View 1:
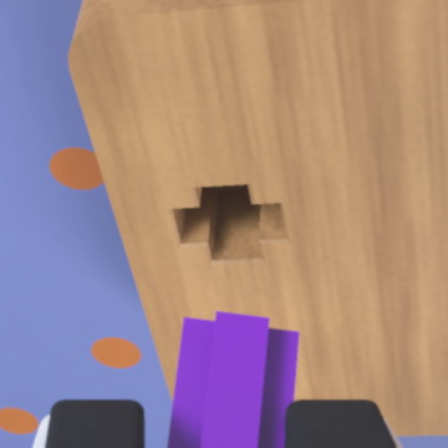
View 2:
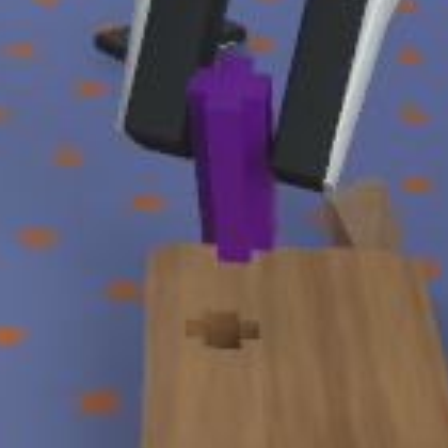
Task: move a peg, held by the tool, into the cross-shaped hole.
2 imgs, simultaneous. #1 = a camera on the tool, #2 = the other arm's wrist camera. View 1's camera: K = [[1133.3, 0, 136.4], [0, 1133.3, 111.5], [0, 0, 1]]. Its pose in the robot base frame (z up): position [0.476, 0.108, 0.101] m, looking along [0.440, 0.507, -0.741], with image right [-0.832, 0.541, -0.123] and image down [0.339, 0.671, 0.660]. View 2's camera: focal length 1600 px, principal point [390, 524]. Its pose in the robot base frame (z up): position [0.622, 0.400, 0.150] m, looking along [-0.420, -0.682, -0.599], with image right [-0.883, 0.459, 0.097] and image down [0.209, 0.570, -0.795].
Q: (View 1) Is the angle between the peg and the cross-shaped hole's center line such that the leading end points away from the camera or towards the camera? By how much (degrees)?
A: towards, 20.5°
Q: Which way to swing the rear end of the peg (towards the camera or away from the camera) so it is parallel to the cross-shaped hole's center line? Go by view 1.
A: towards
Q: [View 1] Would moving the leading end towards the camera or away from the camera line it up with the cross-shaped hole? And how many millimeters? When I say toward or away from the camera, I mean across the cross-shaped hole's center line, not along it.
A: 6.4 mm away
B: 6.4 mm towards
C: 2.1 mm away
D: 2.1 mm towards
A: C
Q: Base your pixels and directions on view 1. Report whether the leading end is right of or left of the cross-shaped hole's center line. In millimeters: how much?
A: right, 2.0 mm
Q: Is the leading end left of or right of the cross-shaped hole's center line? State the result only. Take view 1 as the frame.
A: right
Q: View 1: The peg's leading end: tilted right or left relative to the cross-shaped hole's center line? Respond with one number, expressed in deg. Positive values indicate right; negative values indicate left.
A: +1.7
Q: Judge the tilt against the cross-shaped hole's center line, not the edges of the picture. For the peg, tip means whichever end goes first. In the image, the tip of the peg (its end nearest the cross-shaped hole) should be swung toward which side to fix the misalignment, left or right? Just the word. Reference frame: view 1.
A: left
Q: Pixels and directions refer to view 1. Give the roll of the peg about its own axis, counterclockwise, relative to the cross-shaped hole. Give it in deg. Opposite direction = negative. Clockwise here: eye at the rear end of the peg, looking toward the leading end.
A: -12.2
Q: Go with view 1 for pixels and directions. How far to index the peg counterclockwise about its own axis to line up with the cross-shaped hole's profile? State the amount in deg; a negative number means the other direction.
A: +12.2
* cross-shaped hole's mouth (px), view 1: [229, 226]
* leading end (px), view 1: [240, 332]
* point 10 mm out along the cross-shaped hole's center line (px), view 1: [223, 295]
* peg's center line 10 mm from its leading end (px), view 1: [229, 432]
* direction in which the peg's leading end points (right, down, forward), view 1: [0.14, -0.88, 0.46]
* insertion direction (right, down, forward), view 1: [0.12, -0.66, 0.74]
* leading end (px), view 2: [240, 236]
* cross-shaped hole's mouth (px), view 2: [222, 328]
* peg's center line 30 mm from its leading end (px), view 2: [230, 93]
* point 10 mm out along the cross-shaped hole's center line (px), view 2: [224, 274]
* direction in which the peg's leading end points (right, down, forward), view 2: [-0.03, 0.54, 0.84]
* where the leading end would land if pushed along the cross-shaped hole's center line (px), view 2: [236, 323]
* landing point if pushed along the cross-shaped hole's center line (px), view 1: [248, 215]
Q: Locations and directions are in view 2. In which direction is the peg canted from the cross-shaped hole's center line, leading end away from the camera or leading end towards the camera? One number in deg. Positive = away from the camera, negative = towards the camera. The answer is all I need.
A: +20.0
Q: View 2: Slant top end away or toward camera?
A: away
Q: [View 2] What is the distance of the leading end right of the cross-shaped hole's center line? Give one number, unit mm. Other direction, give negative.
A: +2.3
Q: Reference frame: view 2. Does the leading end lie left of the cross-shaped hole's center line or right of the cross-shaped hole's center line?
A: right
